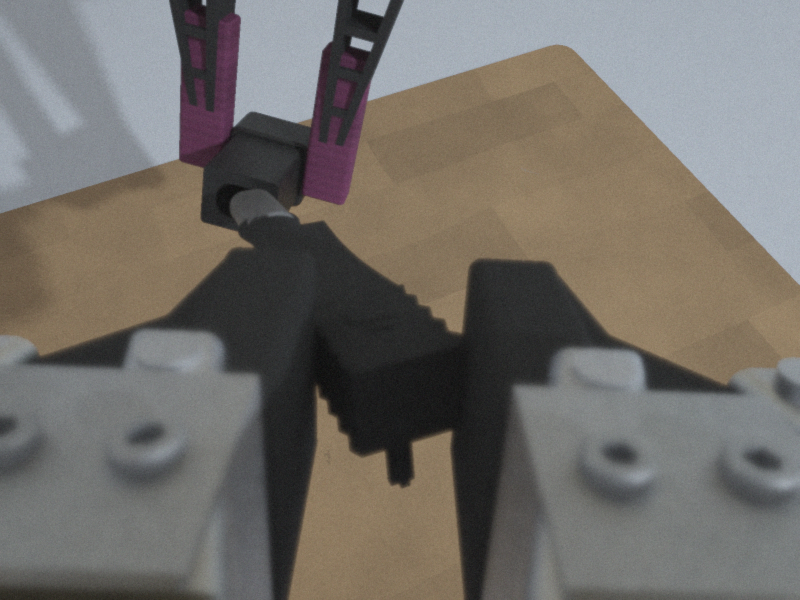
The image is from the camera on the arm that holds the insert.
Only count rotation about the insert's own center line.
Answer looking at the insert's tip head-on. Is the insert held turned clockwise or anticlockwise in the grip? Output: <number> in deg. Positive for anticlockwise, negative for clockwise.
-7
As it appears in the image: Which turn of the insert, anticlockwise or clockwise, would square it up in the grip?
Clockwise
